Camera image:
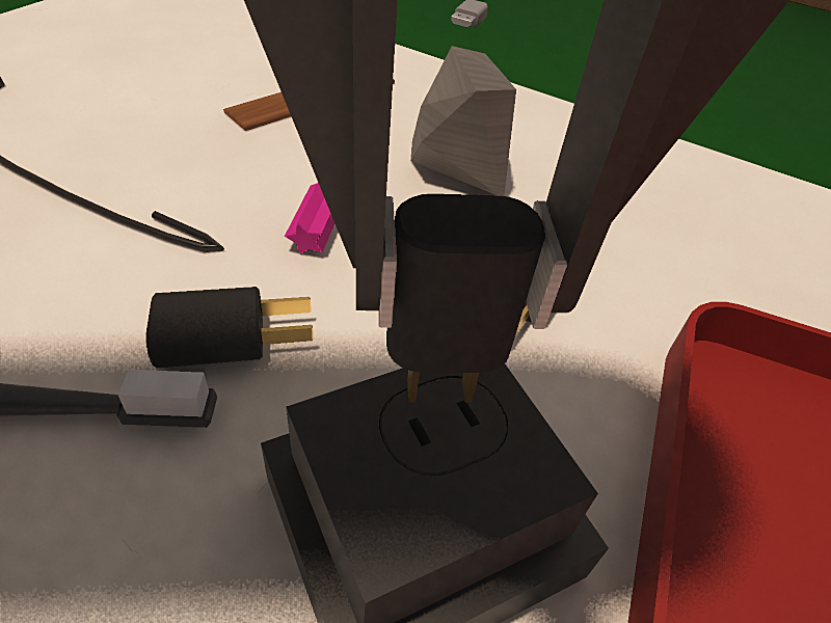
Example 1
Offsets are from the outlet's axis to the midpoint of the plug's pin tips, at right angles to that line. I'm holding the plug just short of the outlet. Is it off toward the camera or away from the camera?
It's off away from the camera.
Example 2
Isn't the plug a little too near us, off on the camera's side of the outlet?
No
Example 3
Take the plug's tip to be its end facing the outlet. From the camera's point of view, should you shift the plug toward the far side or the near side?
The near side
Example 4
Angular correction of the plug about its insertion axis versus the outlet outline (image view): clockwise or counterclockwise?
counterclockwise
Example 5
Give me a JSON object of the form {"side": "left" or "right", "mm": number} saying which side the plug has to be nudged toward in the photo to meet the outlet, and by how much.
{"side": "right", "mm": 2}
